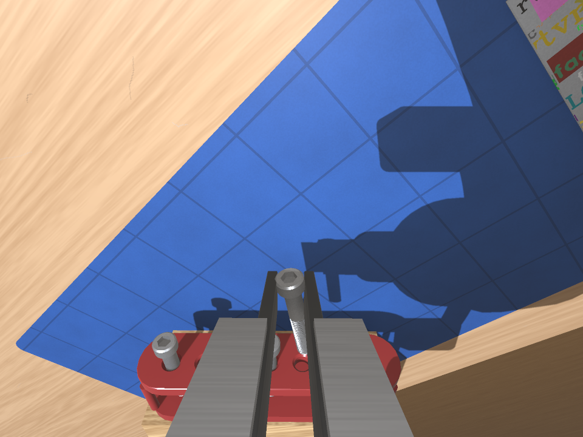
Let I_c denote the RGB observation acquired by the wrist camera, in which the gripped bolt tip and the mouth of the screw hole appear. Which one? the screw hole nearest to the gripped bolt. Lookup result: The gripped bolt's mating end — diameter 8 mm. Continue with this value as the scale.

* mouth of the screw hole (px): [302, 362]
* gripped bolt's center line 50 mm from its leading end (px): [289, 280]
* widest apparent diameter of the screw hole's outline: 16 px
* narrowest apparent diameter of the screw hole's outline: 15 px

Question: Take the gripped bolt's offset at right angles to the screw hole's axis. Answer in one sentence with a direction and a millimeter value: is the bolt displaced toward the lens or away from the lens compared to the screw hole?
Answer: It is displaced 5.3 mm toward the lens.

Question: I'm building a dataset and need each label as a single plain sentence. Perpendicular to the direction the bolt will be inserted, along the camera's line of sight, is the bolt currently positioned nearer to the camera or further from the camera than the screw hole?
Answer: It is positioned nearer to the camera.

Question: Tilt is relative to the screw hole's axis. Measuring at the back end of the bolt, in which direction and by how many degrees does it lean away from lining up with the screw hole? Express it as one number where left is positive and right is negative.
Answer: +9°
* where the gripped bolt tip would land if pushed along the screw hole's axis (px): [303, 371]
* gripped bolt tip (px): [304, 348]
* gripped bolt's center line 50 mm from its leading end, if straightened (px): [308, 280]
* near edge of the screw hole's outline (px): [301, 370]
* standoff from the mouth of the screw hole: 22.9 mm
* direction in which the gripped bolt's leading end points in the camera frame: [0.15, 0.80, 0.58]
